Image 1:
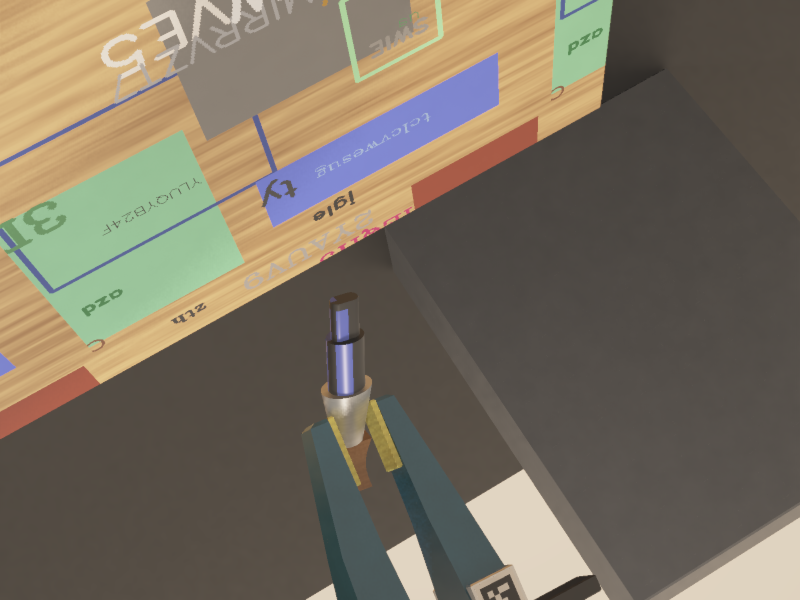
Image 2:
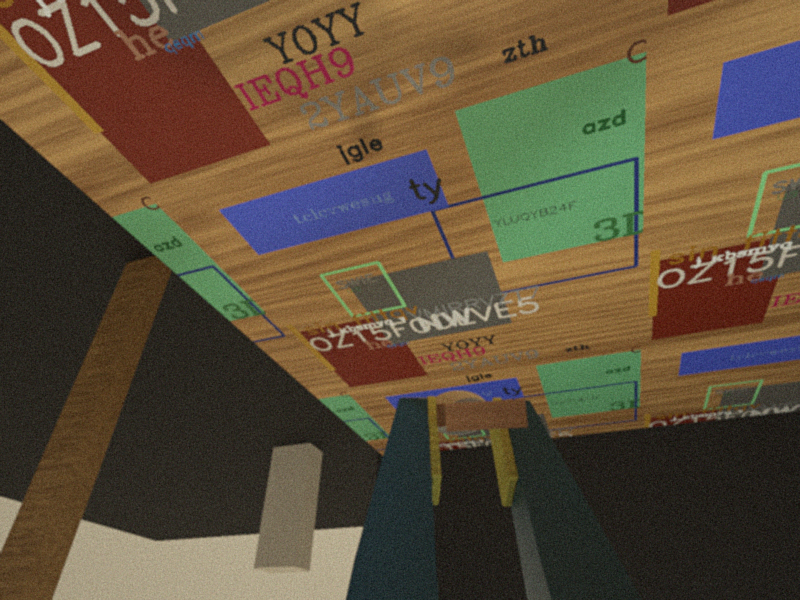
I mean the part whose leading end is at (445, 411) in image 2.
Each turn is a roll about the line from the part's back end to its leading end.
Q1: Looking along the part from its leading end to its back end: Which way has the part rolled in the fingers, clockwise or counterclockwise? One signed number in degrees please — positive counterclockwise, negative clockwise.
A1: -4
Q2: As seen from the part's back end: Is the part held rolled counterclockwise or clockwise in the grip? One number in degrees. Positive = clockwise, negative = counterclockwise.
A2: -4
